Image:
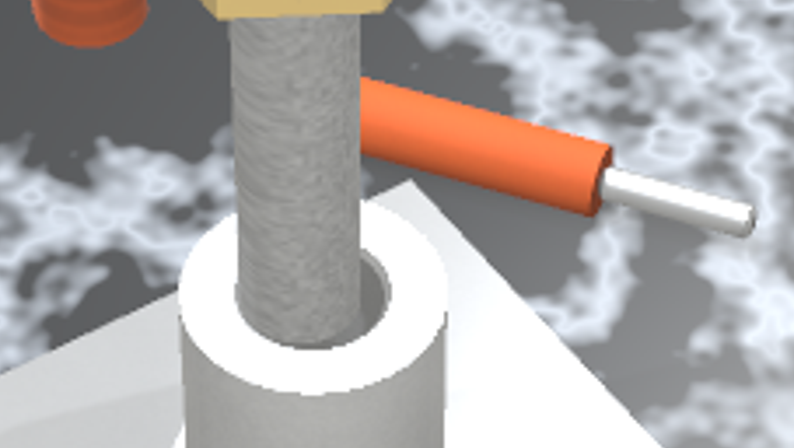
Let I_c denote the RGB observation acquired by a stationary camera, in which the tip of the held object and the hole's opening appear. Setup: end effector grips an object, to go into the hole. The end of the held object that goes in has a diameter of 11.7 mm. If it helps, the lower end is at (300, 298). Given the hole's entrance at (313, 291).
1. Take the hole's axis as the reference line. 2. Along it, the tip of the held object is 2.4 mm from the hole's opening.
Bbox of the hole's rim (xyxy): [241, 239, 384, 345]
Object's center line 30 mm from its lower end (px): (296, 73)
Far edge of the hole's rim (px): (312, 239)
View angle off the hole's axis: 42.6°
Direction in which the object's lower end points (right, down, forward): [-0.02, 0.65, 0.76]
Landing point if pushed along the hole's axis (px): (300, 315)
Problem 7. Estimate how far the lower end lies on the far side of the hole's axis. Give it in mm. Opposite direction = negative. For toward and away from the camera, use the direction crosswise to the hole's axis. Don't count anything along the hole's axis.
-3.0
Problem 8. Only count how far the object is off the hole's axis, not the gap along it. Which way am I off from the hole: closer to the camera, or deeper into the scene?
Closer to the camera.
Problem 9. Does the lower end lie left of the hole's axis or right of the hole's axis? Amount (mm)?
Left, 1.3 mm
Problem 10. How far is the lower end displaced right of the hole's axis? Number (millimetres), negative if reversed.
-1.3
